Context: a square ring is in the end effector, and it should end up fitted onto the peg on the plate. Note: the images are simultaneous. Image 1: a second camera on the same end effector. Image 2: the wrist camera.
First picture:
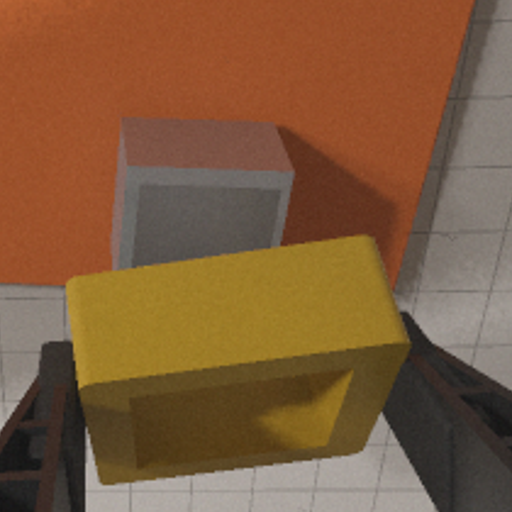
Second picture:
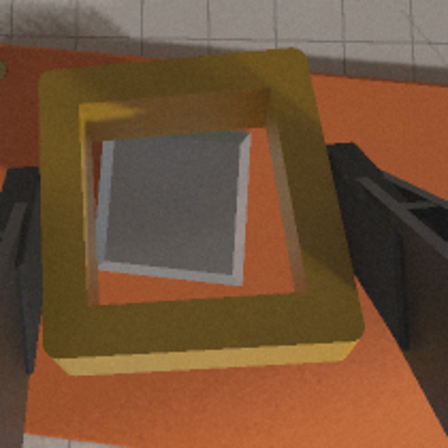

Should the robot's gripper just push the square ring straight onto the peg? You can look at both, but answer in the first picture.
No. Swing the square ring's back end 26° towards the camera, pivoting on its leading end. Roll it 10° clockwise, as seen from its back end. Shift the square ring 1 mm right. Then push it straight on.
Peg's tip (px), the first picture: [202, 245]
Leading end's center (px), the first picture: [213, 324]
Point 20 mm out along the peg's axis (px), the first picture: [219, 322]
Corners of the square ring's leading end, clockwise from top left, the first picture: [63, 276], [376, 231], [334, 362], [87, 395]
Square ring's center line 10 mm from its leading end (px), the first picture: [227, 389]
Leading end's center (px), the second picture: [187, 222]
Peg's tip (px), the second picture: [172, 202]
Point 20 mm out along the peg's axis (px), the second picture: [181, 221]
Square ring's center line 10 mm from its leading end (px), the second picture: [185, 201]
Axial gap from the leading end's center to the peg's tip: 20 mm
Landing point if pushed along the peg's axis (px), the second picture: [178, 202]
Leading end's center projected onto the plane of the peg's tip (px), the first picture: [196, 245]
